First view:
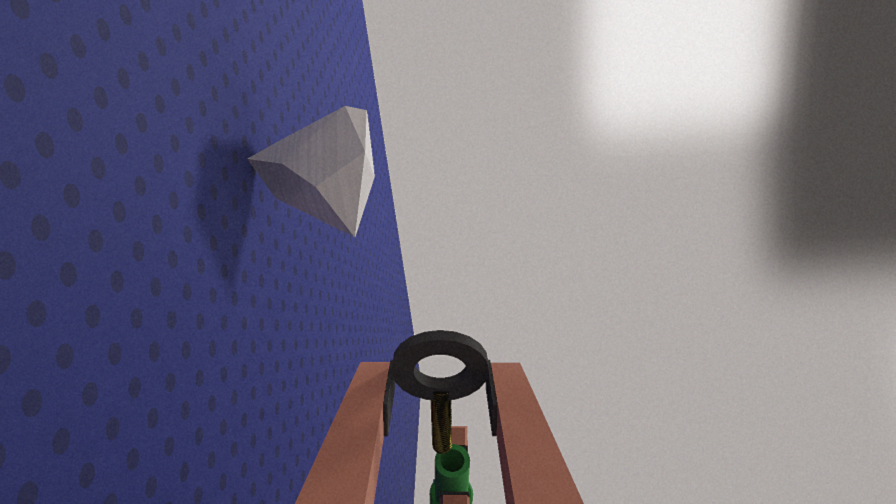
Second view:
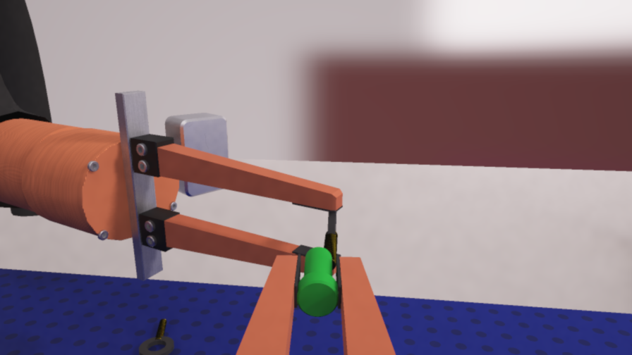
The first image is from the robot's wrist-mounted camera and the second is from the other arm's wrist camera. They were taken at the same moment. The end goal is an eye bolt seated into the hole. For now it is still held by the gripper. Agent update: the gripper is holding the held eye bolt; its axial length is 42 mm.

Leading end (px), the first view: (441, 445)
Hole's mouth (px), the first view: (452, 460)
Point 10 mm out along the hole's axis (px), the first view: (453, 440)
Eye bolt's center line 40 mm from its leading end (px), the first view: (439, 340)
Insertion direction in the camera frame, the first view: [-0.01, 0.72, 0.69]
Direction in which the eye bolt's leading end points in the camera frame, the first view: [0.00, 0.76, 0.65]
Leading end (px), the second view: (328, 264)
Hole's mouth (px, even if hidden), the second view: (318, 258)
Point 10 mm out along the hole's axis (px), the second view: (318, 245)
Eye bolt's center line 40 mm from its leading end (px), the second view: (332, 220)
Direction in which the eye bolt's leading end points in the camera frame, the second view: [-0.07, 0.28, -0.96]
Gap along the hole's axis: 0.8 mm
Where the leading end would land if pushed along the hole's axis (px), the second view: (328, 266)
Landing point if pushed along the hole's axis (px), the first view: (441, 447)

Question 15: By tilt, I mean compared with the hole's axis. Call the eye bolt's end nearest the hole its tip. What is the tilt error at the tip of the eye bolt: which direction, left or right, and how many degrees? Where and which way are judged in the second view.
Left, 3°

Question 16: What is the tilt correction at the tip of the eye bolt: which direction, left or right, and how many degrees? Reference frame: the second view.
Right, 3°

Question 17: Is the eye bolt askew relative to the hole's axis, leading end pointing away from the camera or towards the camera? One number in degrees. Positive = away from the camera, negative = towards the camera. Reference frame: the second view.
-1

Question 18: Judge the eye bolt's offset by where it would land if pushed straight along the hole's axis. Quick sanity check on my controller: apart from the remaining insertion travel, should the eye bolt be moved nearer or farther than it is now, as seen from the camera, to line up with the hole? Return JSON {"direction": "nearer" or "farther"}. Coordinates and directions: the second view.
{"direction": "nearer"}

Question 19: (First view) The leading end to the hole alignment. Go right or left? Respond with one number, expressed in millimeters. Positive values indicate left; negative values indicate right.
-2.7
